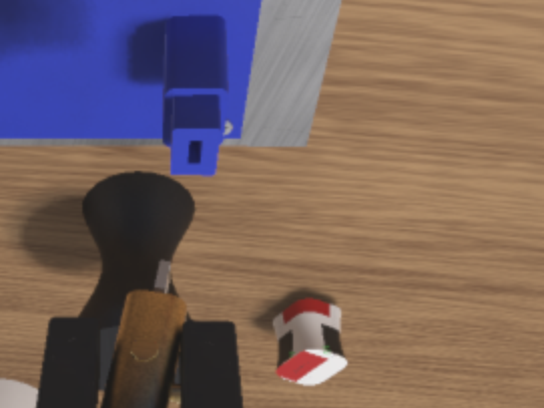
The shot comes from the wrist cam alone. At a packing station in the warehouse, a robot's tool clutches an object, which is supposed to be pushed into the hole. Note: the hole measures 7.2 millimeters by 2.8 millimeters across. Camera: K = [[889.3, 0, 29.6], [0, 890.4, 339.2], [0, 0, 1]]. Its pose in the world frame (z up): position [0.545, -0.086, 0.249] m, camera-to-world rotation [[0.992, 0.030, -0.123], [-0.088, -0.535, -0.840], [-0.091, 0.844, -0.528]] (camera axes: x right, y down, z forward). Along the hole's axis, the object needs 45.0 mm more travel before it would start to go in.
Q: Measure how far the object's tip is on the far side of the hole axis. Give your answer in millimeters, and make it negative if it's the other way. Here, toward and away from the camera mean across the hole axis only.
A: -15.6
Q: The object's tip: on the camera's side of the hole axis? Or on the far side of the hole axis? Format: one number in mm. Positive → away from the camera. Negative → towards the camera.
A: -15.6
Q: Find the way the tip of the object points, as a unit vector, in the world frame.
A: [0.16, 0.01, -0.99]
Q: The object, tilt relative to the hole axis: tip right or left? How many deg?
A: 9° right
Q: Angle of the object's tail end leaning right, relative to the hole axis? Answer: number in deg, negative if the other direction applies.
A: -9
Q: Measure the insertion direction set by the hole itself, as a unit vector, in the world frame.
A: [0.00, 0.00, -1.00]
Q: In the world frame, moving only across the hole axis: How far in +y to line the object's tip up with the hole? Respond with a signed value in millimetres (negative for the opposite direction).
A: -15.2
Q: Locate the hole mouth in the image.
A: (194, 152)
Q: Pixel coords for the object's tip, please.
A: (165, 270)
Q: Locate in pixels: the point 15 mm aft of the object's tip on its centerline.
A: (150, 336)
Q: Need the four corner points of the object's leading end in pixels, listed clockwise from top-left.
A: (160, 259), (170, 261), (169, 281), (159, 279)
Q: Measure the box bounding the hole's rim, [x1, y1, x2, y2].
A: [187, 141, 202, 163]
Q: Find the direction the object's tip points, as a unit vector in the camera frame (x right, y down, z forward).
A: [0.25, -0.83, 0.50]
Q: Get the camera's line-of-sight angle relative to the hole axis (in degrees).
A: 46
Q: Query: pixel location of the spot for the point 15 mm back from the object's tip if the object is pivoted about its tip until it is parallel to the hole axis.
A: (164, 337)
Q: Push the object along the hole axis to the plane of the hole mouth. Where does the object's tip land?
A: (167, 102)
